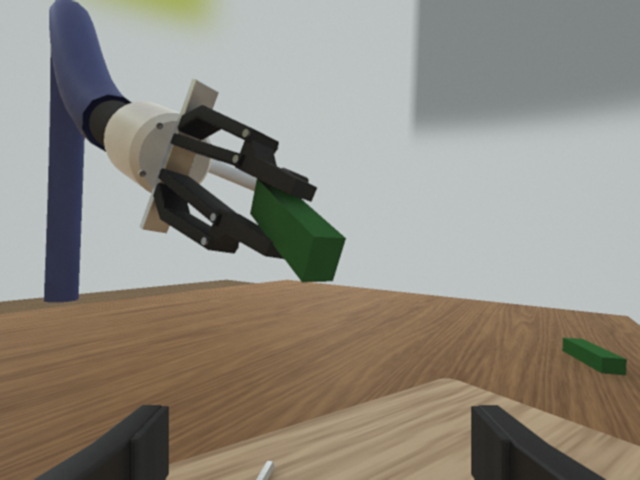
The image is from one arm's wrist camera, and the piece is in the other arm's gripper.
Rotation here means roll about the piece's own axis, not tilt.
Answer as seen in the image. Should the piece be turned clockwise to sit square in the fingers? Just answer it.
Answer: yes
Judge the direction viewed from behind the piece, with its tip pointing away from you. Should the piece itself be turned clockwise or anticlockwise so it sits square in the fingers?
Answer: anticlockwise
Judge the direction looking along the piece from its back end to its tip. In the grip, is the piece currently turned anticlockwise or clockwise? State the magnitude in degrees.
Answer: 14° clockwise
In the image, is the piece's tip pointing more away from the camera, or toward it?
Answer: toward
